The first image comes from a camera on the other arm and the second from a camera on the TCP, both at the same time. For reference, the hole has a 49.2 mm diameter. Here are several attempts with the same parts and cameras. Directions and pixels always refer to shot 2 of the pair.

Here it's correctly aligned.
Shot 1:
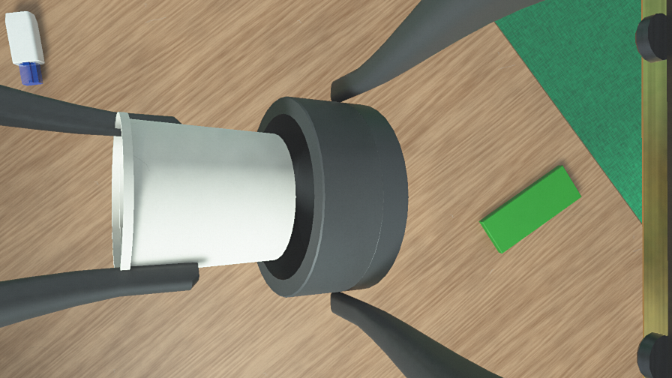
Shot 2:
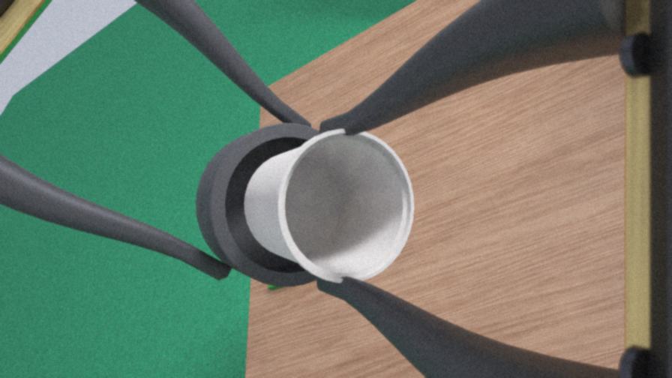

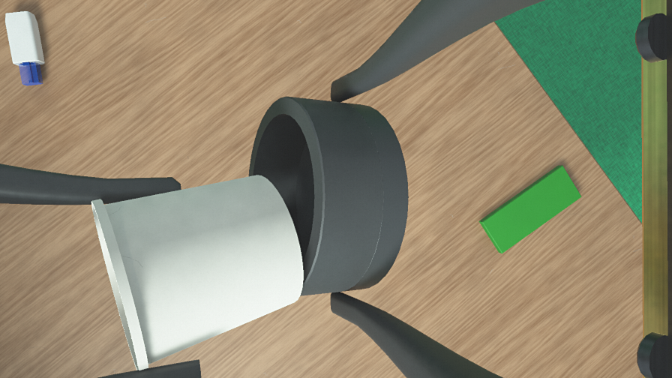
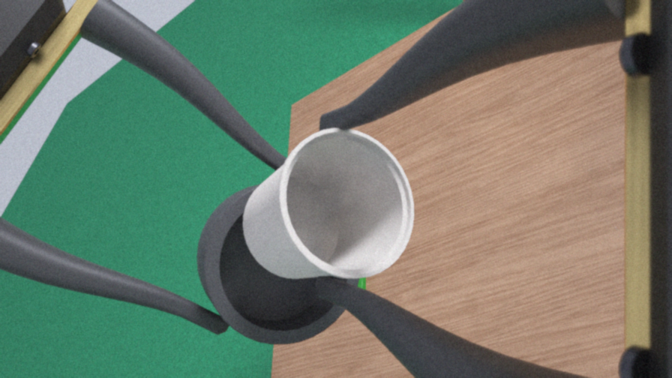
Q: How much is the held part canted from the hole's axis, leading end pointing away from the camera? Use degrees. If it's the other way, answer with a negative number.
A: -3
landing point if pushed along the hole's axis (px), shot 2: [290, 224]
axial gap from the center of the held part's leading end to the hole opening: 4.5 mm

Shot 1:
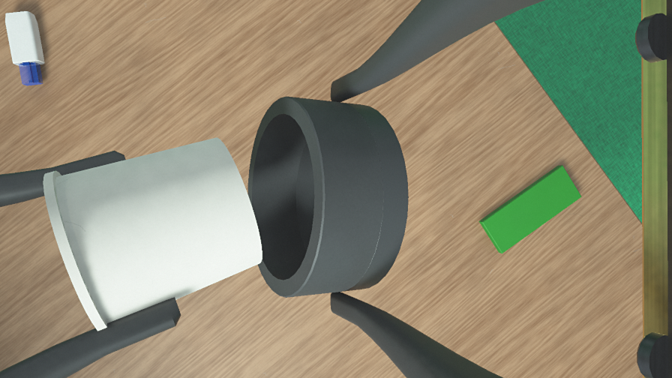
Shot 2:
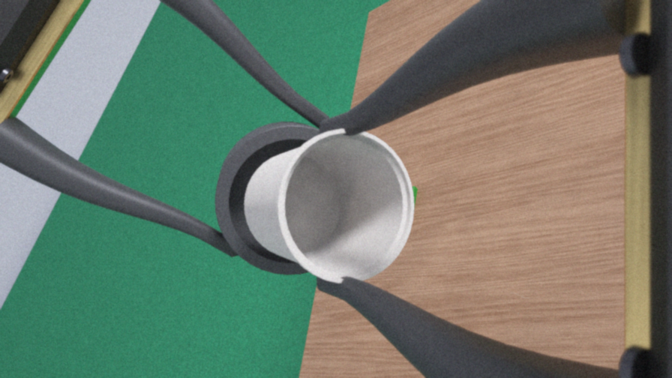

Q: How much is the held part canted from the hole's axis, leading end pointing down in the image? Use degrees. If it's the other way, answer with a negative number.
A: 11

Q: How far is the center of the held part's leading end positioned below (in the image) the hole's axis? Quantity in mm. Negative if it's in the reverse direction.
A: -2.3
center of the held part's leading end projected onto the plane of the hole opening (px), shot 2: [291, 196]
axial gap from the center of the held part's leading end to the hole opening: 13.5 mm

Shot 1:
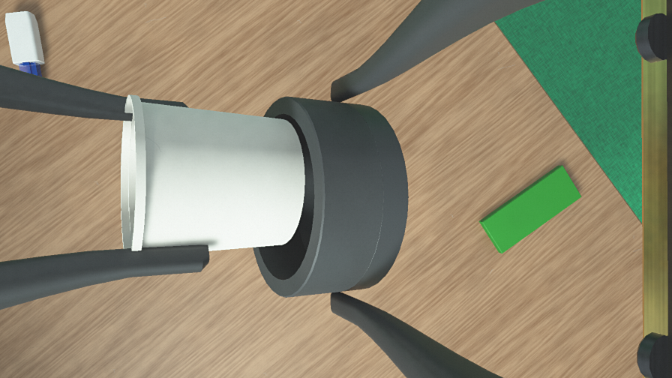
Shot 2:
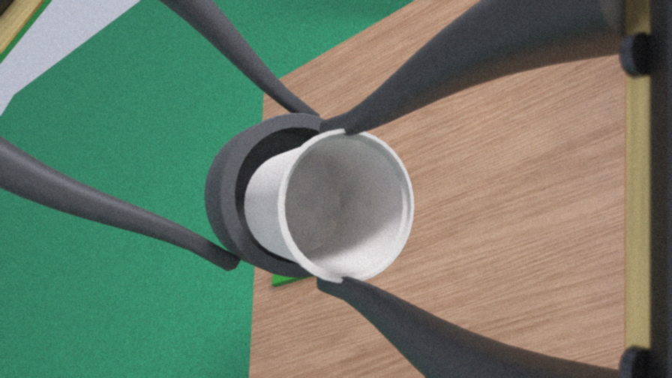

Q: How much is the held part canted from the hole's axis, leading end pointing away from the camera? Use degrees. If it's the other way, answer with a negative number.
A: 0

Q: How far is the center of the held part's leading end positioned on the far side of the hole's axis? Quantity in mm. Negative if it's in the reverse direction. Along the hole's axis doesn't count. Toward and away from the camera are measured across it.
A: -2.7
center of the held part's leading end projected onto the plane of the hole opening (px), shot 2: [295, 204]
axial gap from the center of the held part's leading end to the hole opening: 0.2 mm

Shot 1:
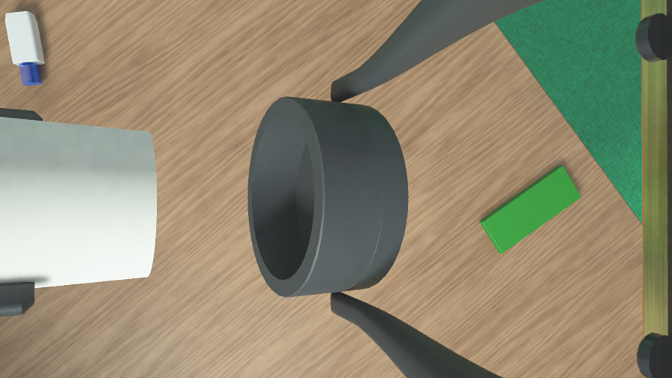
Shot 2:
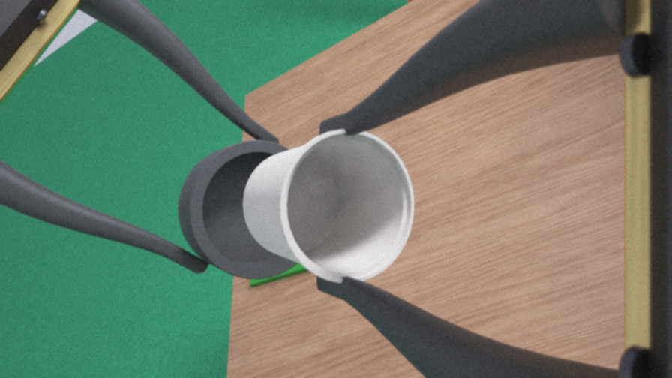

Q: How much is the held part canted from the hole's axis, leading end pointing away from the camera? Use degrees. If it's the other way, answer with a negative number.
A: 0

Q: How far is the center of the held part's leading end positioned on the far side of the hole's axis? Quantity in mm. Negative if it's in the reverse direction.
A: -0.7
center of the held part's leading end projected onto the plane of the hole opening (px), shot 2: [259, 203]
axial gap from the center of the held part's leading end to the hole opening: 37.1 mm
